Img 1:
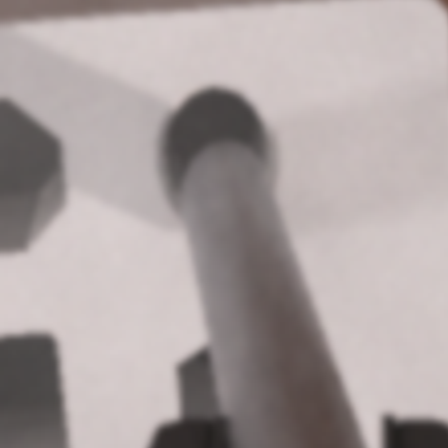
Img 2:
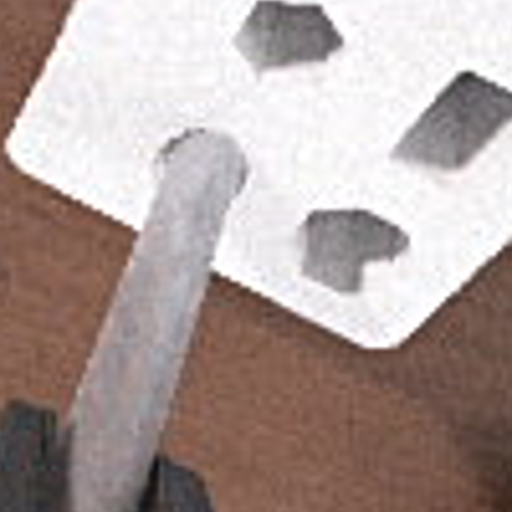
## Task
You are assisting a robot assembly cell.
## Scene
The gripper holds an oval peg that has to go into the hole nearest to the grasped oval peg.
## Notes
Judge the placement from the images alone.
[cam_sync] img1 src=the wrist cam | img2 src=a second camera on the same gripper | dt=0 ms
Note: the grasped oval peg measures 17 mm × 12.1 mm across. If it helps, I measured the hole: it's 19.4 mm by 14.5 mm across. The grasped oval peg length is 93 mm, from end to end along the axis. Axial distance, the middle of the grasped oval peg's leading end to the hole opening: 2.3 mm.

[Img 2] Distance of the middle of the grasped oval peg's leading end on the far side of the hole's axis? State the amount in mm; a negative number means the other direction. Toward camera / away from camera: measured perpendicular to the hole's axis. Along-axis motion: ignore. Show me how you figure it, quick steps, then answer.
Img 2: tip at (205, 162), hole at (198, 172)
Img 1: tip at (225, 199), hole at (218, 158)
Let g be the gap along the axis, d the offset away from img 2's camera, and s the offset to the right in img 2
s ≈ 0.6 mm
In img 2 it looks -2.0 mm out along the axis: 0.68 g + 0.73 d = -2.0
In img 1 it looks 5.4 mm out along the axis: 0.24 g - 0.96 d + 0.12 s = 5.4
Solving: g = 2.4 mm, d = -5.0 mm
=> -5.0
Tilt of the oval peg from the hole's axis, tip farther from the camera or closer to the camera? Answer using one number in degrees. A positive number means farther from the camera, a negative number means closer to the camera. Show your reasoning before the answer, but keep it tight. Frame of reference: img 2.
If it were straight, the oval peg would be seen about 43° from end-on
It's seen about 38° from end-on
Its back end leans 43 - 38 = 5° closer to the camera, so its tip points farther from the camera
=> 5
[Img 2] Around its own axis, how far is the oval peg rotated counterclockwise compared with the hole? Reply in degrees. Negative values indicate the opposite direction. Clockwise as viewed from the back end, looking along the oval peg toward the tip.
-3
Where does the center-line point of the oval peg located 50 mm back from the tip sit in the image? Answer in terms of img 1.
(270, 356)
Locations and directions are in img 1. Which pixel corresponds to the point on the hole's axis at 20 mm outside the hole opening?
(225, 198)
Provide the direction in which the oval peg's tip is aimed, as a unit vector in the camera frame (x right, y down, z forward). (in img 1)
[-0.16, -0.33, 0.93]
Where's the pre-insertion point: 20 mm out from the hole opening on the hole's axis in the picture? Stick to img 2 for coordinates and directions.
(173, 251)
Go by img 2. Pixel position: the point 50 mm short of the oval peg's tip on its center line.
(133, 367)
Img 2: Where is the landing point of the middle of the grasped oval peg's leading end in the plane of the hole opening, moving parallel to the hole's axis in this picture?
(207, 153)
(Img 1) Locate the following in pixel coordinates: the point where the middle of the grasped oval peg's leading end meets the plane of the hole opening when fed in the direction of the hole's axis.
(224, 194)
